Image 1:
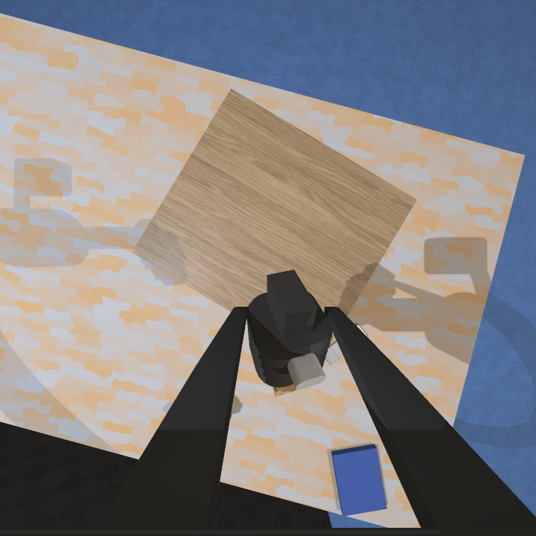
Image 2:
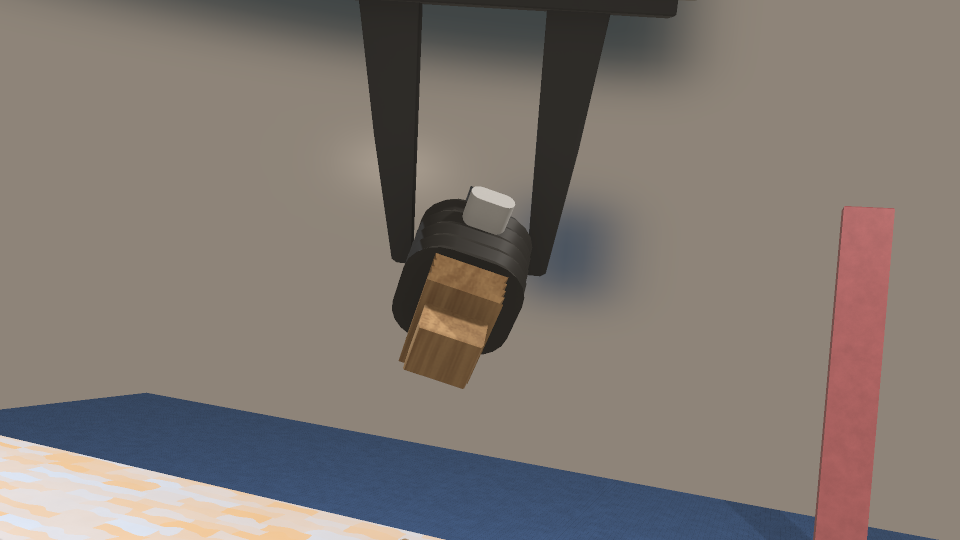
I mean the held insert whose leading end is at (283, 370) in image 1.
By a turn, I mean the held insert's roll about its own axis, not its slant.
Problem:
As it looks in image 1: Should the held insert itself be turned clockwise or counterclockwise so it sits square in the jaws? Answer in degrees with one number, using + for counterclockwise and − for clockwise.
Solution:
-17
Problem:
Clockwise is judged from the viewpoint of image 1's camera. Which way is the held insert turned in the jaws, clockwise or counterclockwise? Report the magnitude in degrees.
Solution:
counterclockwise, 17°
